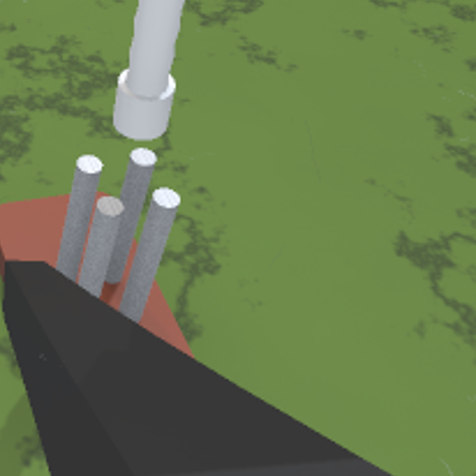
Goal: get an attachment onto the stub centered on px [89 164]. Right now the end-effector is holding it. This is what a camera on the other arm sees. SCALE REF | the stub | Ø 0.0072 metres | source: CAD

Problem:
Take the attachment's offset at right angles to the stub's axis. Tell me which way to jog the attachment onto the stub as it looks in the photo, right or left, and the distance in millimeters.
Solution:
Left, 11 millimeters
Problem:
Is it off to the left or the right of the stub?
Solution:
right
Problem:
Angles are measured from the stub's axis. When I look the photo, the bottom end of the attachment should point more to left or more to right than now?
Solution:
left
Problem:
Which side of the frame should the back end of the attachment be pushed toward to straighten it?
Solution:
Right
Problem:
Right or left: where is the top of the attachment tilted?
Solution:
left
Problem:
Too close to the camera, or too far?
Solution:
Too close.
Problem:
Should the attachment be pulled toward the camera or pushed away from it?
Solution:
pushed
